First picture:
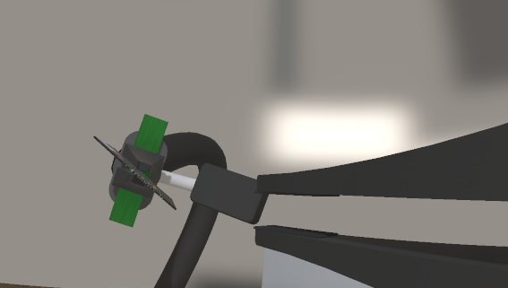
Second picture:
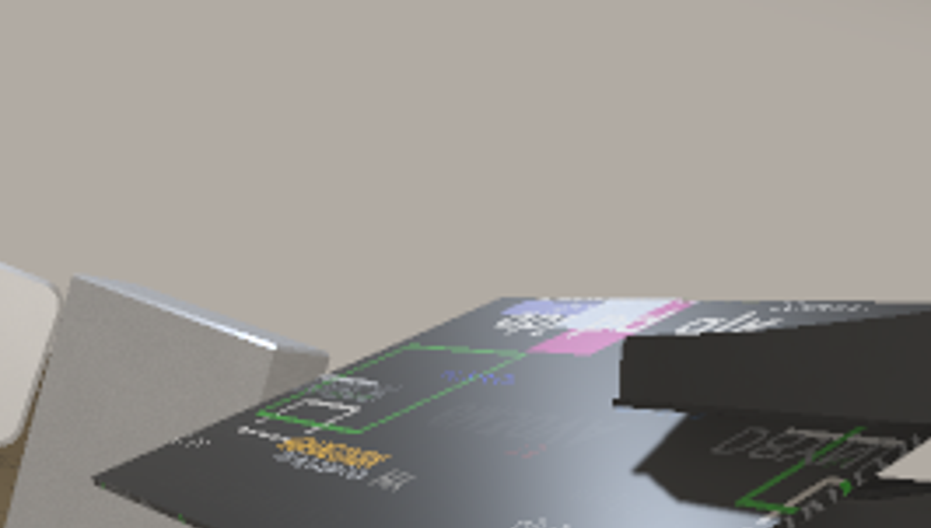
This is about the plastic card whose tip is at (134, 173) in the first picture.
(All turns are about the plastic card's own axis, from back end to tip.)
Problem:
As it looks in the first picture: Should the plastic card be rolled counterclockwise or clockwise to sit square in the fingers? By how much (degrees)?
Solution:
22° counterclockwise
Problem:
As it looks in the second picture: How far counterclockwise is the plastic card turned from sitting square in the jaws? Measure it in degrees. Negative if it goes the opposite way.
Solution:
22
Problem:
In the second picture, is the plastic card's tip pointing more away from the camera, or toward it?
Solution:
away
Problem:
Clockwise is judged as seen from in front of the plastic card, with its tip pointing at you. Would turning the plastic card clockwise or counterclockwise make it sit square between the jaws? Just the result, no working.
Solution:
counterclockwise
